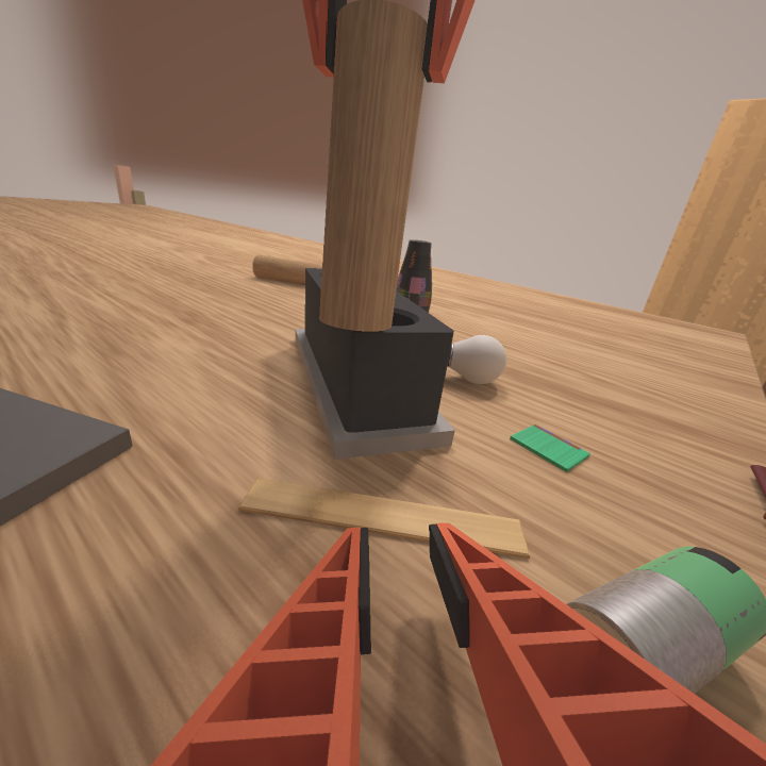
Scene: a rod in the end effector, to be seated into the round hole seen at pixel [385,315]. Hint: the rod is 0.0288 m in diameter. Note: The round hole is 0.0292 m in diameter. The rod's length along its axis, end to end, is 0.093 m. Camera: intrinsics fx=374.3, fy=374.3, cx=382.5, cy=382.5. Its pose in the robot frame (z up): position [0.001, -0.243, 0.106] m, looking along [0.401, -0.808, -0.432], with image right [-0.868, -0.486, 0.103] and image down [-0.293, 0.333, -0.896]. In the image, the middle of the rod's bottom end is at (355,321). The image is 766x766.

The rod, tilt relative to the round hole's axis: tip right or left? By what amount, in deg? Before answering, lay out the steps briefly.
Tip at (355,321)
50 mm back along its center line: (369,181)
If it were straight, that would be at (366,180)
The difference has a component of 2.7 px right
At about 2.89 px/mm, that's 2.7 / 2.89 = 0.9 mm
Its top leans asin(0.9 / 50) = 1° that way, so its tip points left
=> 1 deg left
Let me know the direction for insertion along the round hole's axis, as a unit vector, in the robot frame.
[0.00, 0.00, -1.00]
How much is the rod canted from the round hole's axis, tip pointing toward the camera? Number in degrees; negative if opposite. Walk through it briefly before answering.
If it were straight, the rod would be seen about 73° from end-on
It's seen about 77° from end-on
Its top leans 77 - 73 = 4° away from the camera, so its tip points toward the camera
=> 4
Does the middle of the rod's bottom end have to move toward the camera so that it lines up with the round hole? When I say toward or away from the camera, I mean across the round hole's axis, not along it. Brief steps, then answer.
Tip at (355,321), round hole at (385,315)
Gap along the axis ≈ 4.4 mm
Pushed straight in, it lands at (355,332)
Its miss has a component of 19.7 px toward the camera
Scale that way ≈ 0.66 px/mm
Offset = 19.7 / 0.66 = 29.8 mm
=> no
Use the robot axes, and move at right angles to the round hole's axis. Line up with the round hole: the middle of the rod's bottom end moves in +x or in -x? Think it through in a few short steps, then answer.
Move right ≈ 12.5 mm, along [-0.87, -0.49, 0.00]
Move away from the camera ≈ 30.0 mm, along [0.49, -0.87, 0.00]
x: 12.5 × -0.87 + 30.0 × 0.49 = 3.8 mm
=> +x
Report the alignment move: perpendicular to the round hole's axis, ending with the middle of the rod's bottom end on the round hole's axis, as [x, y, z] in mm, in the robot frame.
[3.7, -32.3, 0.0]
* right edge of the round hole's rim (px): (415,318)
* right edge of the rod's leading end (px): (391,326)
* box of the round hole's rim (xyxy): [355, 307, 415, 324]
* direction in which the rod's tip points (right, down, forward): [-0.12, 0.92, 0.37]
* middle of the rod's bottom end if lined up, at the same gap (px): (386,306)
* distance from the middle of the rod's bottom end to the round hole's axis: 32.5 mm
